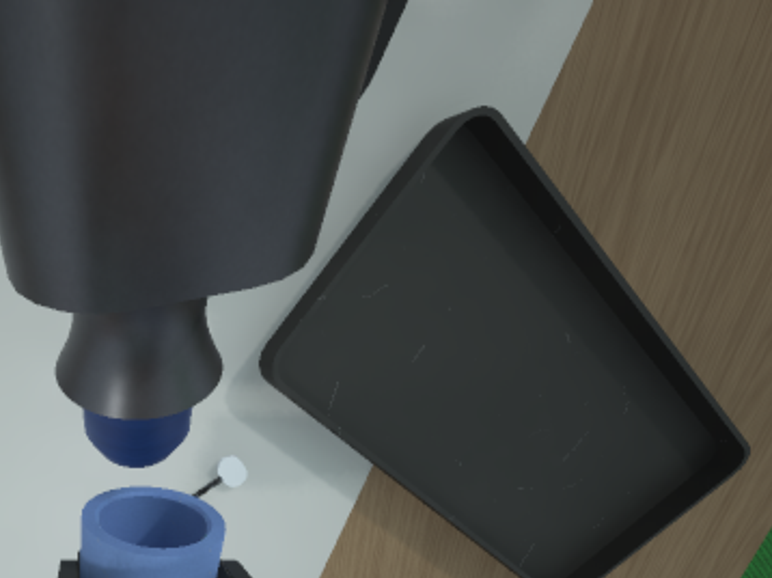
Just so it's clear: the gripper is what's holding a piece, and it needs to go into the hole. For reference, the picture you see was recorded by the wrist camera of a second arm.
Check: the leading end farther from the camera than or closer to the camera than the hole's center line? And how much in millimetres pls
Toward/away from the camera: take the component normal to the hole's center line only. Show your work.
Leading end at (136,439), hole at (152,516)
Gap along the axis ≈ 15.5 mm
Pushed straight in, it lands at (132,489)
Its miss has a component of 25.7 px farther from the camera
Scale that way ≈ 1.6 px/mm
Offset = 25.7 / 1.6 = 16.1 mm
=> farther, 16.1 mm
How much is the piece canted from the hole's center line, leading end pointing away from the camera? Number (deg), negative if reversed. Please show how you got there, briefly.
If it were straight, the piece would be seen about 71° from end-on
It's seen about 47° from end-on
Its back end leans 71 - 47 = 24° closer to the camera, so its leading end points farther from the camera
=> 24
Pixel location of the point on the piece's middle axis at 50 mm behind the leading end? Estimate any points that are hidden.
(139,251)
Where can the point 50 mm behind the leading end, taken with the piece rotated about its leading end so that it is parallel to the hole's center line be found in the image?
(155,230)
